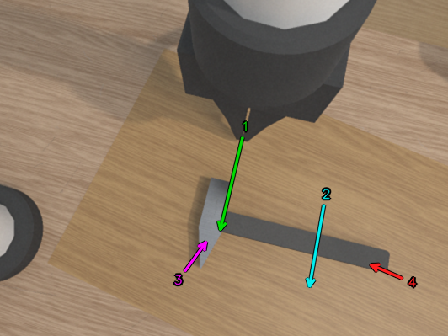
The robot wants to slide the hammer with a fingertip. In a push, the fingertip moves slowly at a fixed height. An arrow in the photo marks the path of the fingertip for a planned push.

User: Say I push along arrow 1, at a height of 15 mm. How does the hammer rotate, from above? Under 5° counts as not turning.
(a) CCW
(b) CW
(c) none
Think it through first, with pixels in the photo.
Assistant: The push goes from [242, 137] to [220, 229].
In the photo, it goes mostly down.
The center of mass is at [223, 218].
The push's line passes through the center of mass.
Pushing down, through the center of mass, slides it with almost no turn.
Answer: c
